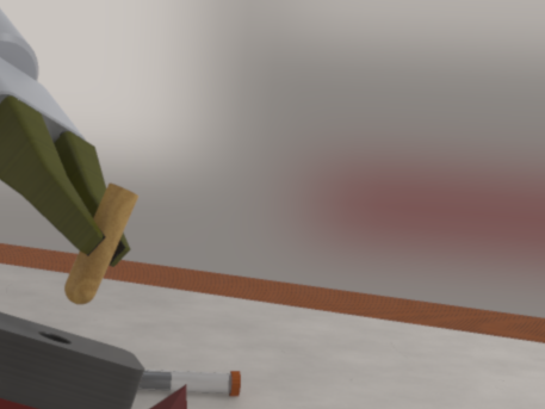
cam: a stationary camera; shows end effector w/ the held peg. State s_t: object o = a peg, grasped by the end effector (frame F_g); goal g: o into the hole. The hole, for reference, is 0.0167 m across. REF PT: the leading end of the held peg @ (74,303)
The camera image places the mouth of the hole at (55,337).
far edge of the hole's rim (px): (56,334)
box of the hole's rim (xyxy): [39, 331, 70, 343]
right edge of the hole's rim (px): (70,342)
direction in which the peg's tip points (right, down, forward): [-0.40, 0.91, 0.05]
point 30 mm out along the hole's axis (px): (73,281)

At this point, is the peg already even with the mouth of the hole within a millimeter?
no
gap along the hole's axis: 20.1 mm
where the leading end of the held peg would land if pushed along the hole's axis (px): (61,340)
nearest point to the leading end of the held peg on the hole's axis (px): (67,300)

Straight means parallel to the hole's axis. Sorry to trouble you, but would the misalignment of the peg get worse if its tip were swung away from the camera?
No

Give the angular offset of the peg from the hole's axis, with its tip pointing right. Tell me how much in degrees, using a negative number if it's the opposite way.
-5

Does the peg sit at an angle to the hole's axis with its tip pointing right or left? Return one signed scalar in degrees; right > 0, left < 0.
-5

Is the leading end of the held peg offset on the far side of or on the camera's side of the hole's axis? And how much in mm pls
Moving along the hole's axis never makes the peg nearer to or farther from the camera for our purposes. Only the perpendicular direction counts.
Hard to tell from this view: somewhere between 15.0 mm to the camera's side and 0.0 mm. I'd look again from closer, or from another side.
